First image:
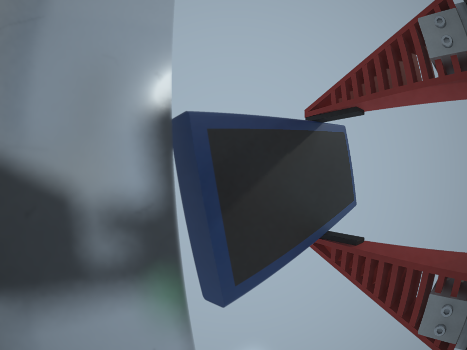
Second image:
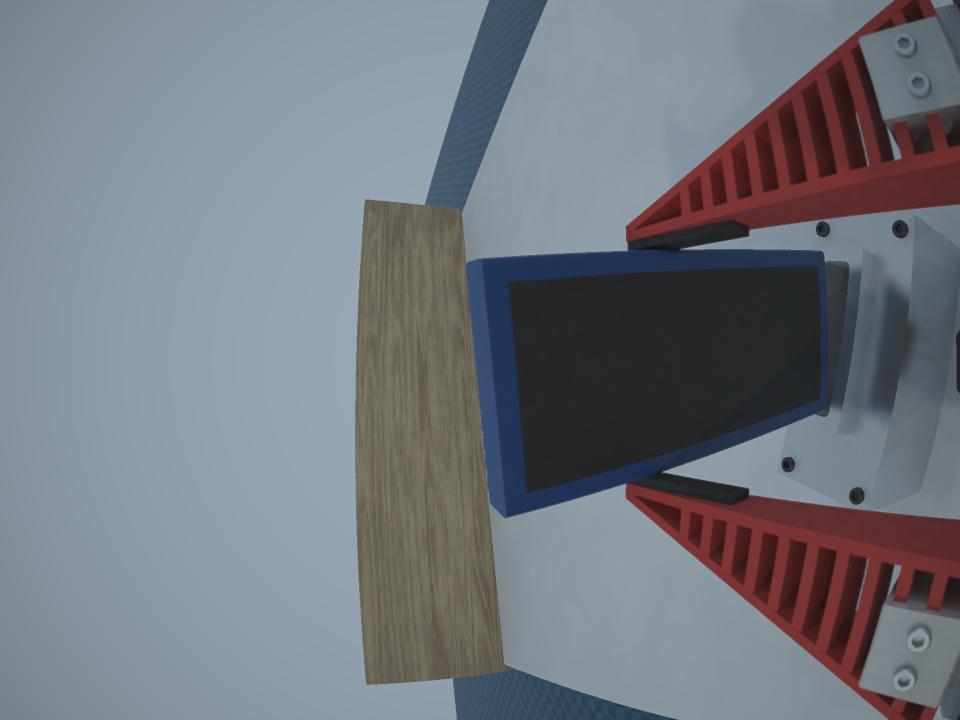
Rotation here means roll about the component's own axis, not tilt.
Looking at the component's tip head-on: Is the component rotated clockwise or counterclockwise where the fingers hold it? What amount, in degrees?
counterclockwise, 6 degrees
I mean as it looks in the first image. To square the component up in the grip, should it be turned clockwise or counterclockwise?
clockwise
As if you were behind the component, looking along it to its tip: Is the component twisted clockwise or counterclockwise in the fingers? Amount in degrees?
clockwise, 6 degrees
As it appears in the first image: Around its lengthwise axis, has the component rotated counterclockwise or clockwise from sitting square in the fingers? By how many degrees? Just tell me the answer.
counterclockwise, 6 degrees
